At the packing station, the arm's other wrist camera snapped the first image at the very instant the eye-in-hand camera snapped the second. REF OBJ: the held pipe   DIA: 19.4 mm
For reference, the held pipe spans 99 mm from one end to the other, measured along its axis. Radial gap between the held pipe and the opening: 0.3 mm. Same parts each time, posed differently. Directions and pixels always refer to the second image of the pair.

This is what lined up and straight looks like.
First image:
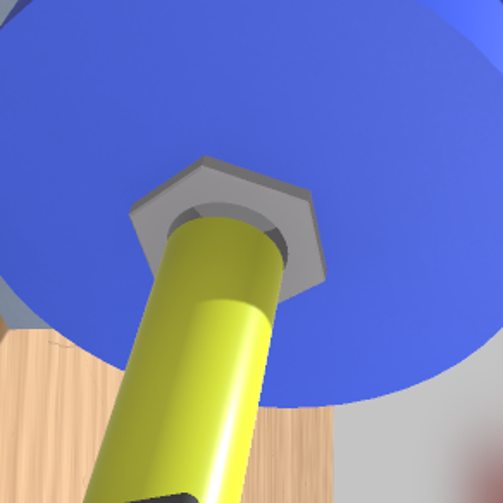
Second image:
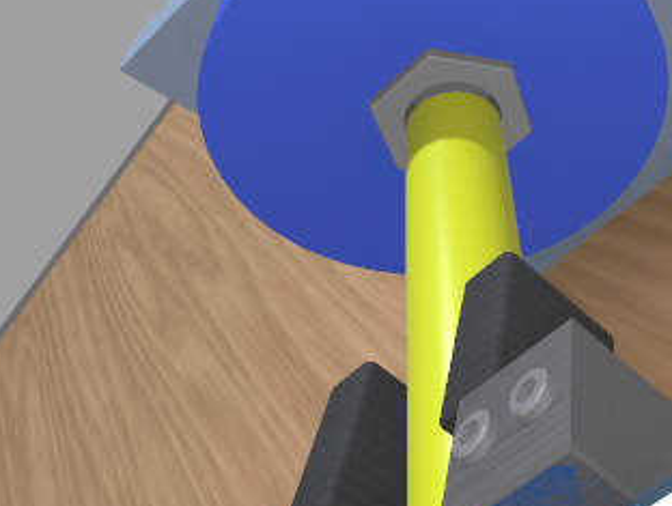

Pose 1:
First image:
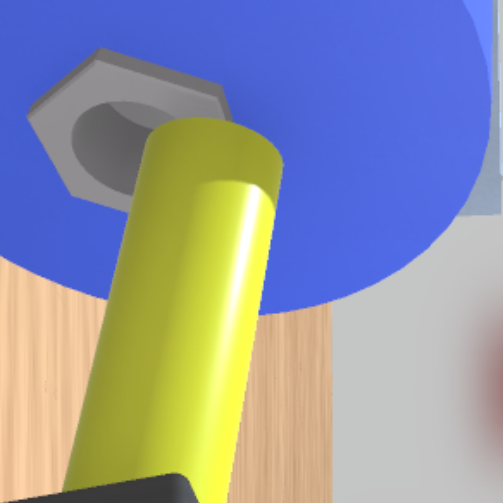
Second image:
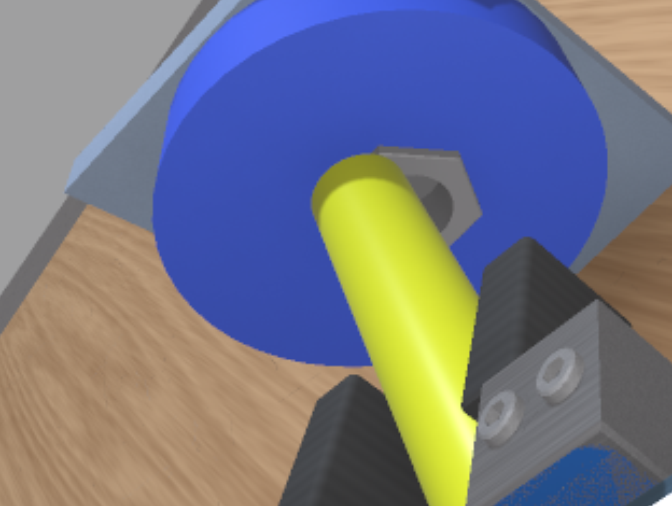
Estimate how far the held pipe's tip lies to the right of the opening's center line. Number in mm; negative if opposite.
-9
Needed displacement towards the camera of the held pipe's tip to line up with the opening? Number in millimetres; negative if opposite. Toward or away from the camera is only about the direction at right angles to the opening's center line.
-9
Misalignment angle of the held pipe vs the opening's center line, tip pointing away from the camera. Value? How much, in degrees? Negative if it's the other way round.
6
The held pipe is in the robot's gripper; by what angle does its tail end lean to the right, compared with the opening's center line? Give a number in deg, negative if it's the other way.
10
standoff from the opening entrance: 3 mm

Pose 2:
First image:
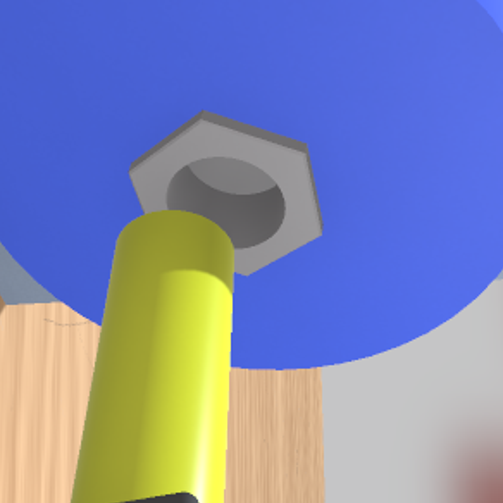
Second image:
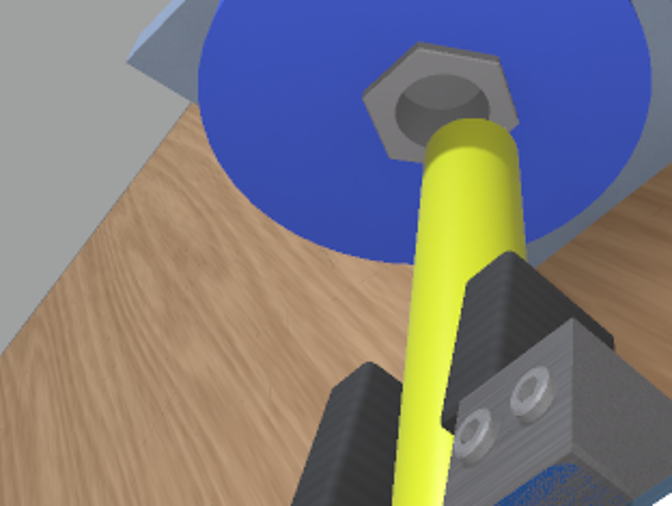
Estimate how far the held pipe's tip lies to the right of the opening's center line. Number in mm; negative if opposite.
5
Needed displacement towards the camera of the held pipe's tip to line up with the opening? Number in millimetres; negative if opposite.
4
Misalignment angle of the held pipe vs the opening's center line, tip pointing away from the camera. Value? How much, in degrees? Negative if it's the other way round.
6
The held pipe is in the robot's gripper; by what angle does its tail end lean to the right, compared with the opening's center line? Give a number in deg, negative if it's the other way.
-3
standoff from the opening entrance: 10 mm
